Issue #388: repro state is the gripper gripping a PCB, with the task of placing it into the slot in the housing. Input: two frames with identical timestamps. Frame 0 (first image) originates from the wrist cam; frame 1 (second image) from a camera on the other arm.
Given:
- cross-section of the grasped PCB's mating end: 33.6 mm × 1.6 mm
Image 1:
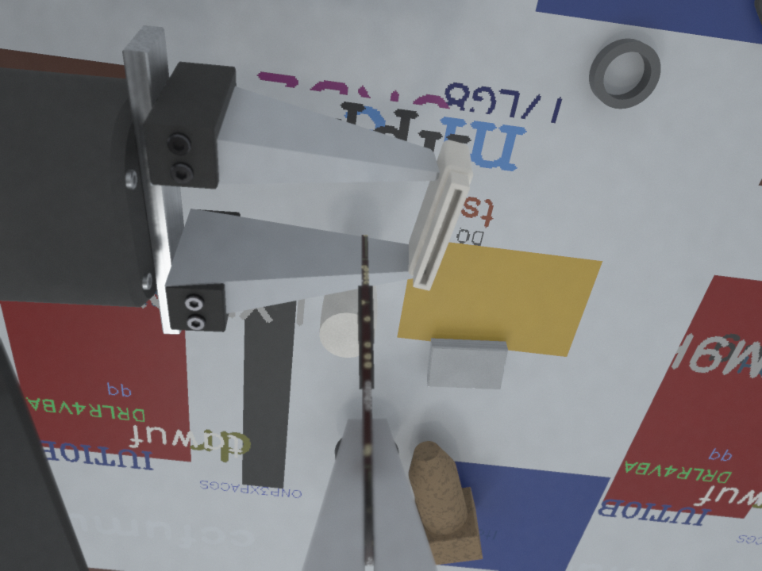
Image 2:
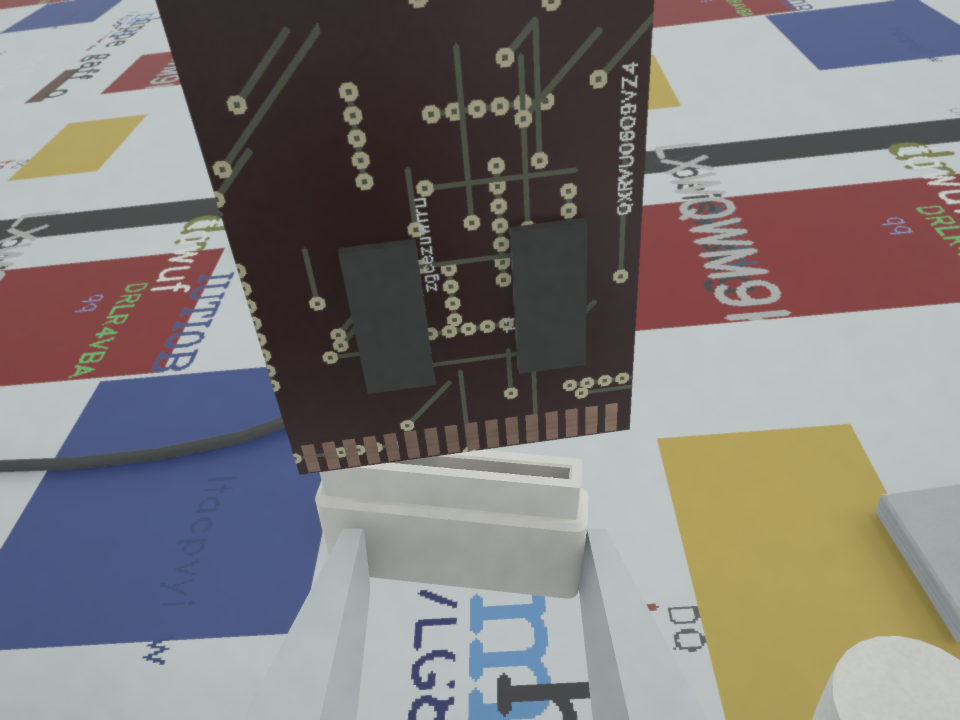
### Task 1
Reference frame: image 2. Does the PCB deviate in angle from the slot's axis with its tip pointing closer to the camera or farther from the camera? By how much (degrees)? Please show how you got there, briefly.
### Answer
Tip at [465, 448]
30 mm back along its center line: [432, 167]
If it were straight, that would be at [456, 177]
The difference has a component of 12.3 px farther from the camera
At about 5.95 px/mm, that's 12.3 / 5.95 = 2.1 mm
Its tail end leans asin(2.1 / 30) = 4° that way, so its tip points closer to the camera
Answer: 4° closer

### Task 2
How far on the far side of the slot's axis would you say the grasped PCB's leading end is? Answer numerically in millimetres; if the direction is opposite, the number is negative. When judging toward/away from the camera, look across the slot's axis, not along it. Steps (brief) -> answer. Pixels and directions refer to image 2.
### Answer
Image 2: tip at [465, 448], slot at [449, 461]
Image 1: tip at [365, 290], slot at [439, 240]
Let g be the gap along the axis, d the offset away from image 2's camera, and s the offset to the right in image 2
s ≈ 2.0 mm
In image 2 it looks 1.2 mm out along the axis: 0.67 g + 0.74 d - 0.01 s = 1.2
In image 1 it looks -20.2 mm across the axis (right is positive): 0.98 d - 0.18 s = -20.2
Solving: g = 24.2 mm, d = -20.2 mm
Answer: -20.2

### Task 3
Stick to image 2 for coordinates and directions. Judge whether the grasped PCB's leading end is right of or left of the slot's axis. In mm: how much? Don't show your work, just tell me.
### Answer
2.0 mm right

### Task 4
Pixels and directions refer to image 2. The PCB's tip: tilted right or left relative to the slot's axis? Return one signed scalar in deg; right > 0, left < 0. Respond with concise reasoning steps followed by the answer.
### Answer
Tip at [465, 448]
30 mm back along its center line: [432, 167]
If it were straight, that would be at [456, 177]
The difference has a component of 23.7 px left
At about 12.97 px/mm, that's 23.7 / 12.97 = 1.8 mm
Its tail end leans asin(1.8 / 30) = 3° that way, so its tip points right
Answer: 3

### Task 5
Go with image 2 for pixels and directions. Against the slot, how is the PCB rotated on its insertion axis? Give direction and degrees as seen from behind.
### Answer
Anticlockwise 14°

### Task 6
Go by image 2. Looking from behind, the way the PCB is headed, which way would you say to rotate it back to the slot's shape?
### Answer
Clockwise.
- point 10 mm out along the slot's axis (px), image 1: [441, 259]
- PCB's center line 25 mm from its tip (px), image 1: [366, 352]
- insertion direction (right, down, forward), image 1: [0.05, -0.61, 0.79]
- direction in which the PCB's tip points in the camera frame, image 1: [-0.02, -0.56, 0.83]
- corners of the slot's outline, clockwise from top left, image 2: [335, 445], [570, 466], [569, 477], [331, 455]
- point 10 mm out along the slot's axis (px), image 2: [446, 410]
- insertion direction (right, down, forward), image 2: [0.01, 0.76, 0.65]
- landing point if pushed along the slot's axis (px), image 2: [470, 583]
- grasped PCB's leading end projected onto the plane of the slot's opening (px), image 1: [370, 240]

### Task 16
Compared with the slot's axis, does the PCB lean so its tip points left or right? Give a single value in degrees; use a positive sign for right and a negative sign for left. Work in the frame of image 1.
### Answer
-4

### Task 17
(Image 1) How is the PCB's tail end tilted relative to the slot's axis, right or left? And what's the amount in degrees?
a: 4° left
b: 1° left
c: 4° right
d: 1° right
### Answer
c
